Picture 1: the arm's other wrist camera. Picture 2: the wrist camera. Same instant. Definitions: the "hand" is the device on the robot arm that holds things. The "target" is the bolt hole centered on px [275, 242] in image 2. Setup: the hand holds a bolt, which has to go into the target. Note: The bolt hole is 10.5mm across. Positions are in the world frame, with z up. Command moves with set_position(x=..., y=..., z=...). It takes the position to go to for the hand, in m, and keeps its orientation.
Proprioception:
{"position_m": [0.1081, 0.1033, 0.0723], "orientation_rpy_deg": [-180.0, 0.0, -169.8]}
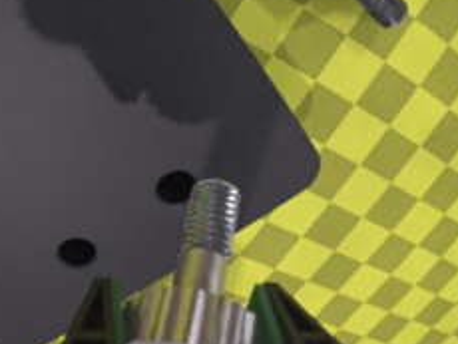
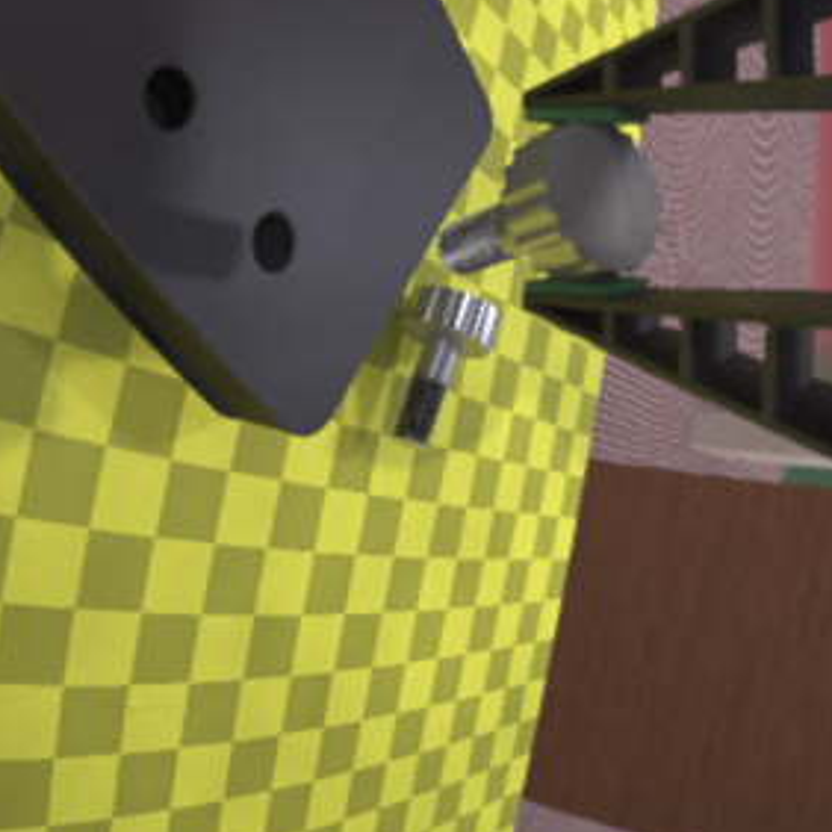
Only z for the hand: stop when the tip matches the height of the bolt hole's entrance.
set_position(x=0.1081, y=0.1033, z=0.0445)
